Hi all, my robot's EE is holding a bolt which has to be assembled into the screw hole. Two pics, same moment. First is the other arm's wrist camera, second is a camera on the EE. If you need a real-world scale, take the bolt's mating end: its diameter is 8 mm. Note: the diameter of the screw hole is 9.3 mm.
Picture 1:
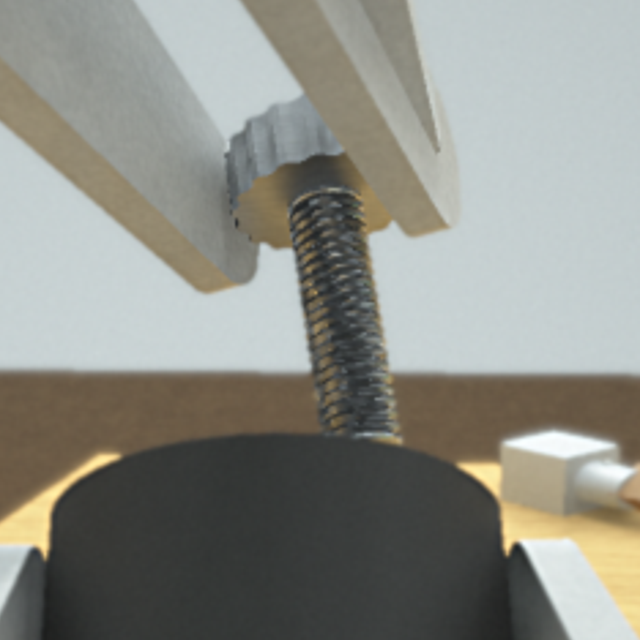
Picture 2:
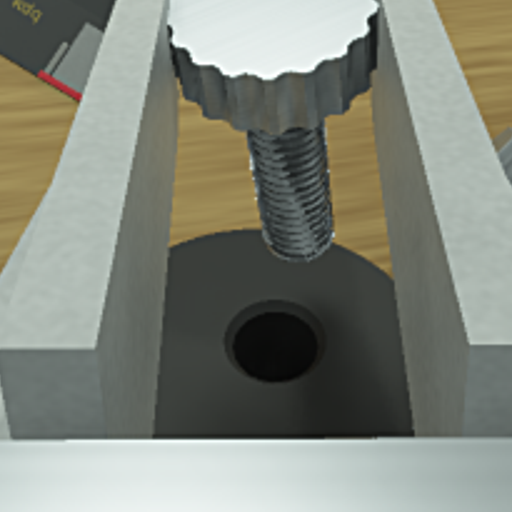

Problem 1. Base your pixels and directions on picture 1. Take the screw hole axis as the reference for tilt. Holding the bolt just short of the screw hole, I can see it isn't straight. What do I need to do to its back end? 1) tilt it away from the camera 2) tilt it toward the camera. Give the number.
1
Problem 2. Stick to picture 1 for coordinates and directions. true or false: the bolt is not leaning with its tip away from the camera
false
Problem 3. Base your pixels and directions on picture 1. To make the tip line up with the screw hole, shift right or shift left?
Left
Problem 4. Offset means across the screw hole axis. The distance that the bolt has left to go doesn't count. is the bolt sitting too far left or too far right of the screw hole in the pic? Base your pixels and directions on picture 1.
too far right
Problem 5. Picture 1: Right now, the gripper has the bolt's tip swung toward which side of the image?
Right
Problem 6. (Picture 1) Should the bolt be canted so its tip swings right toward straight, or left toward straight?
Left
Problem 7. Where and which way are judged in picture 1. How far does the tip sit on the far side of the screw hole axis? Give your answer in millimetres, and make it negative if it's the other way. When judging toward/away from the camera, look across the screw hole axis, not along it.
4
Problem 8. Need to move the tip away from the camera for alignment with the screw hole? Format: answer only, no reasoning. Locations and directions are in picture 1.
No
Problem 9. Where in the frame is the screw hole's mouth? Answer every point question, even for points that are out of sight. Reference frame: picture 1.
(313, 535)
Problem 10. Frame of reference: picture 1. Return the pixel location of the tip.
(363, 451)
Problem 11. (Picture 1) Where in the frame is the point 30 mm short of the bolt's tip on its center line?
(320, 181)
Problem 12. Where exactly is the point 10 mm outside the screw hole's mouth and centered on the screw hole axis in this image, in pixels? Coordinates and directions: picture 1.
(311, 436)
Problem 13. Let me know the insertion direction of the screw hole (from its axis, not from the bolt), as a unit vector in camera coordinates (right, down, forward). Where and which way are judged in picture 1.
[-0.01, 0.92, -0.39]
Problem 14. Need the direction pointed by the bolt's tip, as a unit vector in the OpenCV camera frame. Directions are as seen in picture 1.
[0.11, 0.95, -0.29]
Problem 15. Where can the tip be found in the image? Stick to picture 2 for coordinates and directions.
(298, 233)
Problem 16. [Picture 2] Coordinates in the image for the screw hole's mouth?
(274, 340)
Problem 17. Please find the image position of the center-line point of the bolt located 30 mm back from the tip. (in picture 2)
(273, 33)
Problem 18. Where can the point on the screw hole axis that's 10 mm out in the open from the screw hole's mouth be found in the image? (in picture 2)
(271, 274)
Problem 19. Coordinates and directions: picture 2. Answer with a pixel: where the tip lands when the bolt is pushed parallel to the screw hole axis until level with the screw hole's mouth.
(300, 299)
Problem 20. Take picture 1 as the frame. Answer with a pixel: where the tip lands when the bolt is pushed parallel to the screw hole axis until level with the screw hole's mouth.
(367, 549)
